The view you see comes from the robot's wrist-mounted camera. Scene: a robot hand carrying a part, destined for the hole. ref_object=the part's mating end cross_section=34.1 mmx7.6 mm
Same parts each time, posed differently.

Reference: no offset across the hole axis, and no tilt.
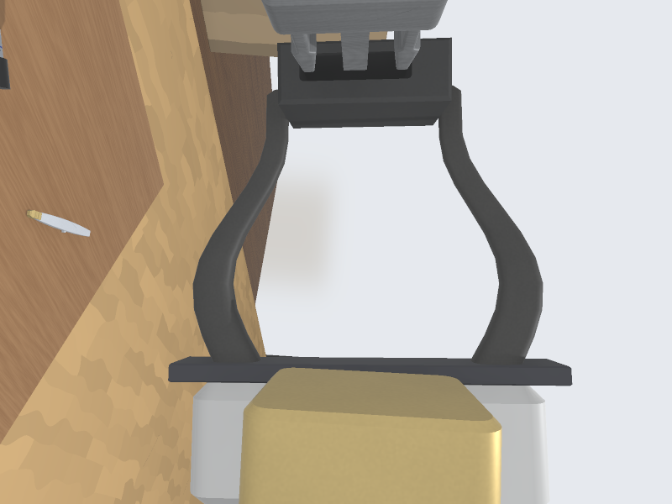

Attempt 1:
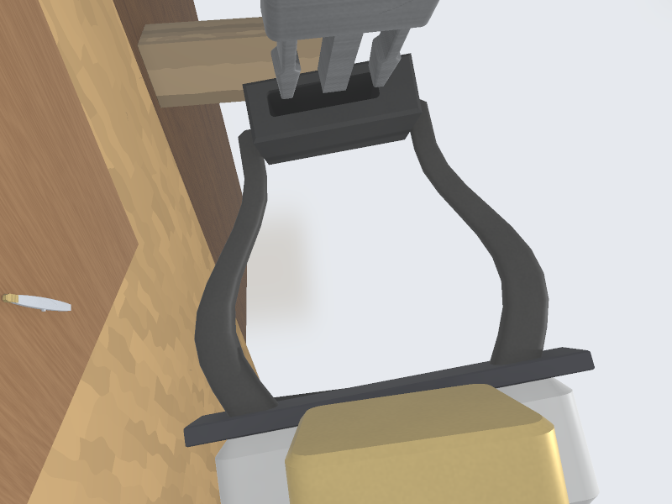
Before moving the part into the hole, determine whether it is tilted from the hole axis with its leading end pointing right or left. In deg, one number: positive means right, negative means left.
-8
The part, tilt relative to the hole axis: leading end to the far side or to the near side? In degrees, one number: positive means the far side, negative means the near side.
-8
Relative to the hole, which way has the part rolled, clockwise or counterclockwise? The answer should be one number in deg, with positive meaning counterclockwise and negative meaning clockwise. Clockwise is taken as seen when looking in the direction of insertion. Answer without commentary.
1
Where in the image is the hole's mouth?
[323, 94]
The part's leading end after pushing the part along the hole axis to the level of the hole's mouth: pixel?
[331, 92]
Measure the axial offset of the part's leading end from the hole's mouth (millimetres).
9

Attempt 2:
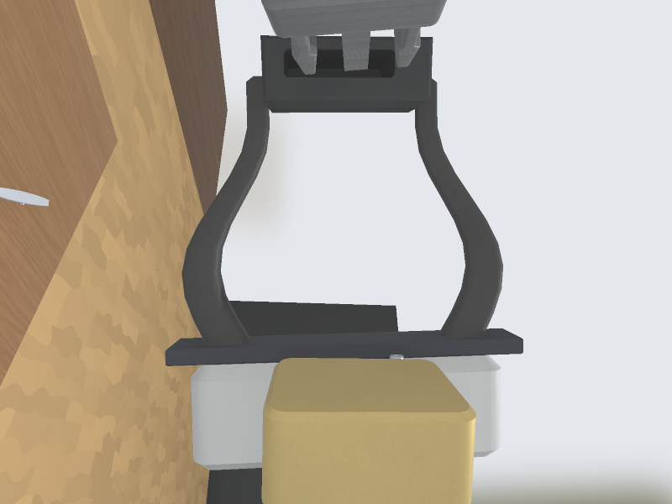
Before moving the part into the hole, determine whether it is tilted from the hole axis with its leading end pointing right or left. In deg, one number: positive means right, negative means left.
6
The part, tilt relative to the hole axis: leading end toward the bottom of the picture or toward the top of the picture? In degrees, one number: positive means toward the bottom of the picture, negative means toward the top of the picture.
8
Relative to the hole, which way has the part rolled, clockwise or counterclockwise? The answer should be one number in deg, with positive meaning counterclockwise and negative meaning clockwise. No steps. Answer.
3
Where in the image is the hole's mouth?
[339, 63]
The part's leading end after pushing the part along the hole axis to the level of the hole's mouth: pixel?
[352, 64]
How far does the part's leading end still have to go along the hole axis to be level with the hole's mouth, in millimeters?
Unclear when looking along the axis: roughly 6 to 21 mm. A side view would settle it.

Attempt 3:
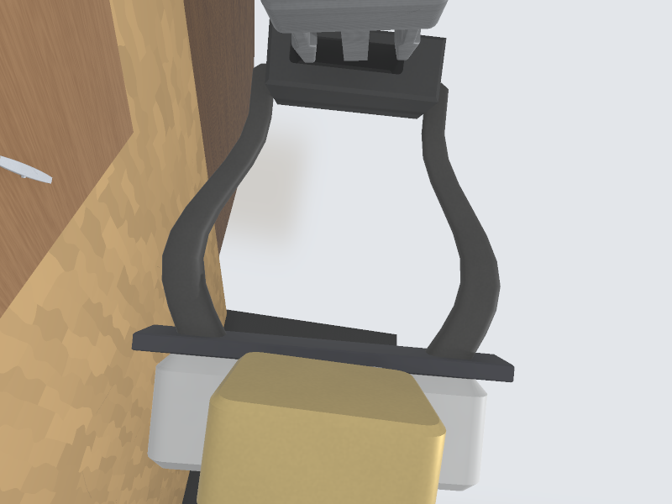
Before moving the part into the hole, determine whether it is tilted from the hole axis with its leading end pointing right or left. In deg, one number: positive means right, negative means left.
4
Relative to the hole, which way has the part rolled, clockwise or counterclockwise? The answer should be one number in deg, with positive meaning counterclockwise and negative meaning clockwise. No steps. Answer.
6
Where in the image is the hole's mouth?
[347, 54]
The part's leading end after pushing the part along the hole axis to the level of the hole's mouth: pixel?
[354, 52]
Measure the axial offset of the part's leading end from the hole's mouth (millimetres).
4

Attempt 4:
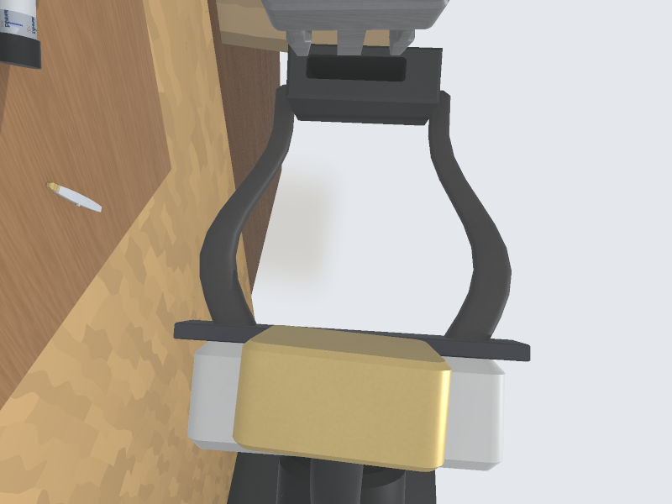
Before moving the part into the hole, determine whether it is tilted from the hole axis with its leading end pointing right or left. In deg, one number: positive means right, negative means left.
-3
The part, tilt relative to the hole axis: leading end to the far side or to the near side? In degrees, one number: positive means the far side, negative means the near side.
8
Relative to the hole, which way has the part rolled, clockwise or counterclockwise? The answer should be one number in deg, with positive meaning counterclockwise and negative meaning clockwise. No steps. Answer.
3
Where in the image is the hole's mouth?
[355, 67]
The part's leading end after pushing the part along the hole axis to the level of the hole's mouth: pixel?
[350, 71]
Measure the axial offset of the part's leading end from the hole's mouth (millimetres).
24

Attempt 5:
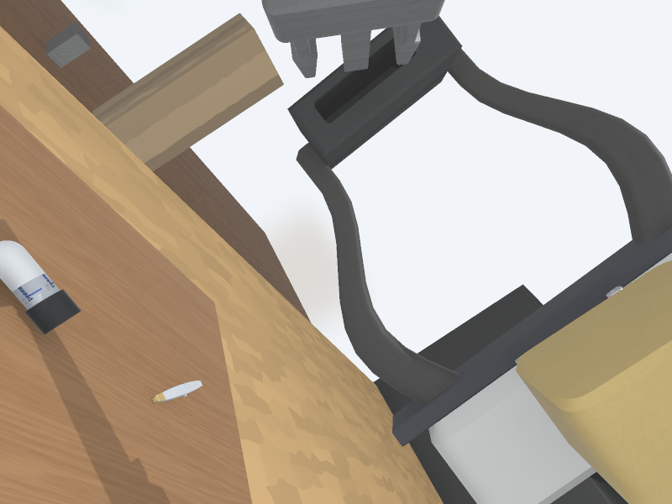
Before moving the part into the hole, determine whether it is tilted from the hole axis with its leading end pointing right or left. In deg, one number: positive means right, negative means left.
0
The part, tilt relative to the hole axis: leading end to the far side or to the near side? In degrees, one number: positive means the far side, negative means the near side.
0
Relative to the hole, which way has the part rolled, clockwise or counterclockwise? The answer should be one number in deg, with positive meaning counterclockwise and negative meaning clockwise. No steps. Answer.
-31
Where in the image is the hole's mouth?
[364, 78]
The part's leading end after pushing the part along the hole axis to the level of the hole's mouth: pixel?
[354, 66]
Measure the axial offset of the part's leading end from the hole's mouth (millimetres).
7

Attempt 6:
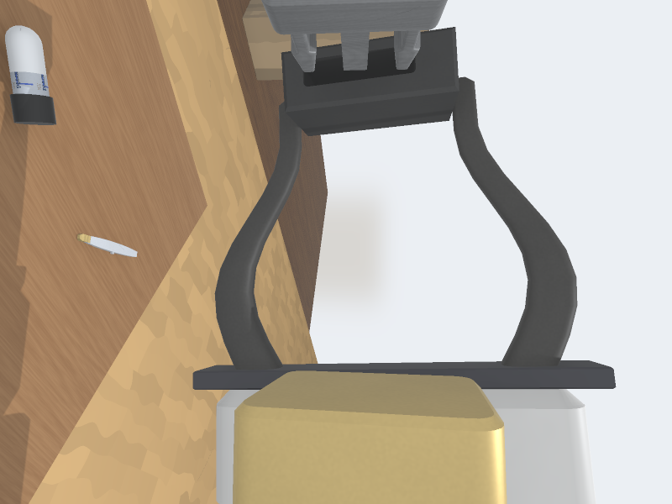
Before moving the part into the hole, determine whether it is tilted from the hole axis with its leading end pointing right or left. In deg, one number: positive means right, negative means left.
-6
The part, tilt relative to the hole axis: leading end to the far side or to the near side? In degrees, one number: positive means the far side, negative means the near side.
4
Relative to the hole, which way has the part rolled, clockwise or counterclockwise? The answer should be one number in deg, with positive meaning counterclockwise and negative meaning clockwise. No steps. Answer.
-3
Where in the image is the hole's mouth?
[357, 66]
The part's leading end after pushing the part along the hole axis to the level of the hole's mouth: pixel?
[357, 66]
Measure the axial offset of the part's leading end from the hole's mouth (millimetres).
6

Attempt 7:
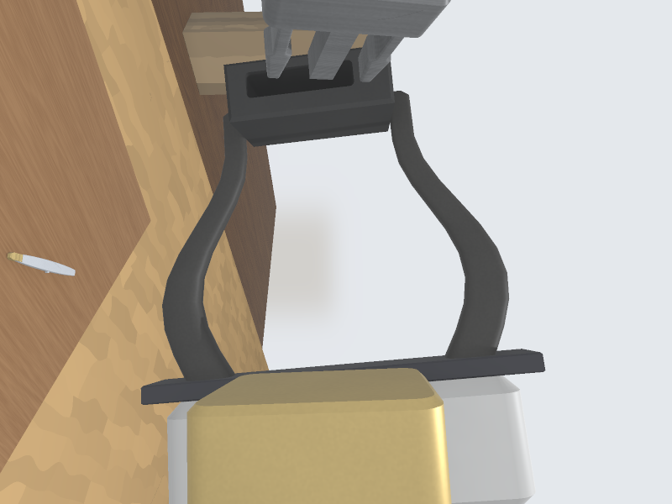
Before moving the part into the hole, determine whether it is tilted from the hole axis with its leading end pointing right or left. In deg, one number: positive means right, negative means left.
-18
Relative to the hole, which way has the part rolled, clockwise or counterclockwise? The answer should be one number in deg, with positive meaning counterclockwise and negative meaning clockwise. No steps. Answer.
-1
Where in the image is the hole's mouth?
[299, 79]
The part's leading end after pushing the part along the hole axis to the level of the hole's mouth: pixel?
[323, 84]
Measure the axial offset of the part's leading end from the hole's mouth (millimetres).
13
